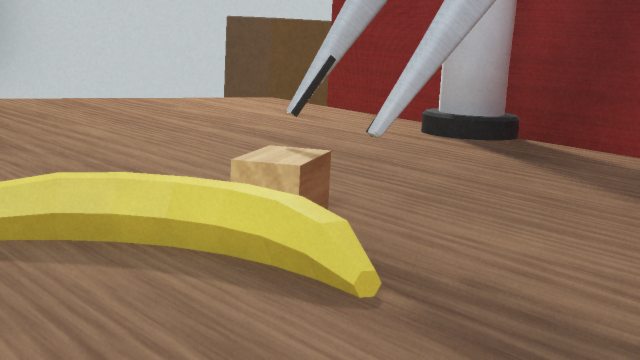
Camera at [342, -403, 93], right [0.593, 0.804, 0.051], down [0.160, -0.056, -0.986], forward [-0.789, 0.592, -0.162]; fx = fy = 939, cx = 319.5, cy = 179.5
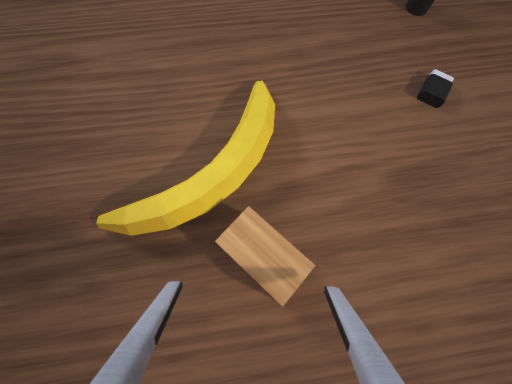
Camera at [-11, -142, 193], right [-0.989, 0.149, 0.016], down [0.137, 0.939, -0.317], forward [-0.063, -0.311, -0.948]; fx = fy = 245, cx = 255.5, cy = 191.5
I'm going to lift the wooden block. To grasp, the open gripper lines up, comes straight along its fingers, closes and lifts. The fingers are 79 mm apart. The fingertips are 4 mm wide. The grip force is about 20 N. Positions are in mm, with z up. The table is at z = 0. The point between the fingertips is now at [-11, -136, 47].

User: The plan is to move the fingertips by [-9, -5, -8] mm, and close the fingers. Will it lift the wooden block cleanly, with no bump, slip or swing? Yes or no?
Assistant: No
